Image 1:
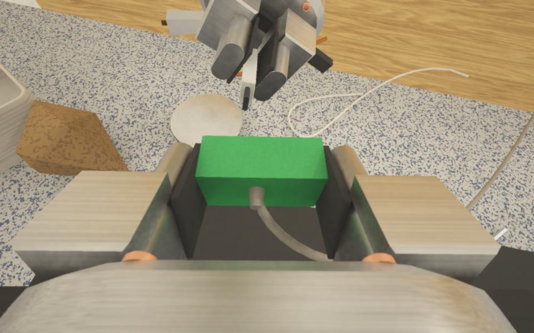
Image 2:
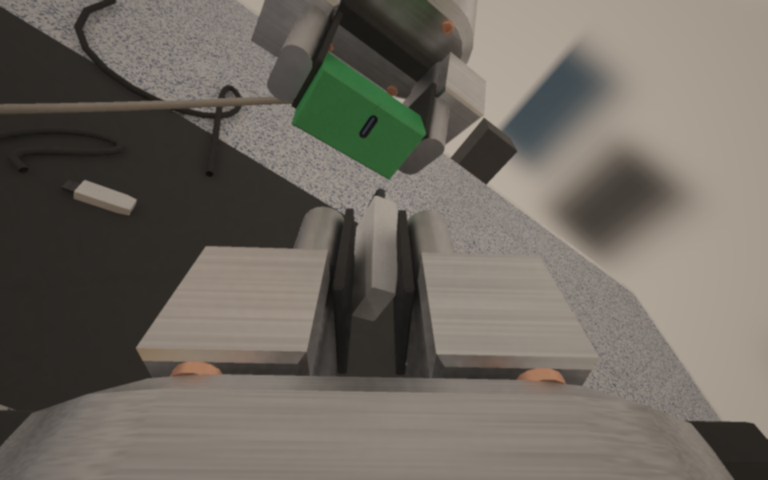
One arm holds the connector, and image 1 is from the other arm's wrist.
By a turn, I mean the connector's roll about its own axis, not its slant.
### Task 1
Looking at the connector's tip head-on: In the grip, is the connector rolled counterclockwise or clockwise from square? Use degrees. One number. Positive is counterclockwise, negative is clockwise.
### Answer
+23
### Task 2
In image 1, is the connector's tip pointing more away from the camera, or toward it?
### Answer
Toward
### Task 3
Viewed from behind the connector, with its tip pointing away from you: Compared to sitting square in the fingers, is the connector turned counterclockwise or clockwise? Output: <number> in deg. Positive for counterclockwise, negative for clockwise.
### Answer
-23
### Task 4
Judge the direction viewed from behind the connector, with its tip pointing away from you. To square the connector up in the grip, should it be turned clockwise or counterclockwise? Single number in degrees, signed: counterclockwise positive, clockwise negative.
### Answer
+23
